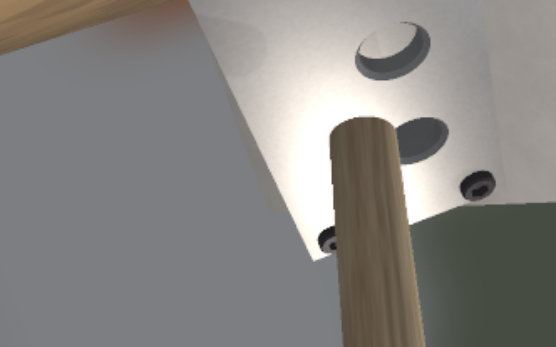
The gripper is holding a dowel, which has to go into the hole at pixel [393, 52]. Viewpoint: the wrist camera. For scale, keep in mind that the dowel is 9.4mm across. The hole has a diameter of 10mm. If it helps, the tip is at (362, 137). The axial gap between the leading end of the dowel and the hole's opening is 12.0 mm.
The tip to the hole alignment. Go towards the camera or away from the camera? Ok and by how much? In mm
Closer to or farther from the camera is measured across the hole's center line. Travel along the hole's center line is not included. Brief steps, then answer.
Tip at (362, 137), hole at (393, 52)
Gap along the axis ≈ 12.0 mm
Pushed straight in, it lands at (340, 76)
Its miss has a component of 2.4 px away from the camera
Scale that way ≈ 4.55 px/mm
Offset = 2.4 / 4.55 = 0.5 mm
So: 0.5 mm towards
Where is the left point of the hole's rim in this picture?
(361, 65)
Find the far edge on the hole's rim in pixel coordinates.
(400, 73)
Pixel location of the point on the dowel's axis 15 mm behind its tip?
(372, 233)
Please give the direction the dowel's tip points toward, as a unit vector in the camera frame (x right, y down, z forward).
[-0.11, -0.71, 0.69]
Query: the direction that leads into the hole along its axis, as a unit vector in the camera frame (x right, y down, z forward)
[-0.30, -0.65, 0.70]
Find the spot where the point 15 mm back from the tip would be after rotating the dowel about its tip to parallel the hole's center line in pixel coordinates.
(395, 226)
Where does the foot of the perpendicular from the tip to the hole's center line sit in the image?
(419, 111)
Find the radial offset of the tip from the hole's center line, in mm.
8.6
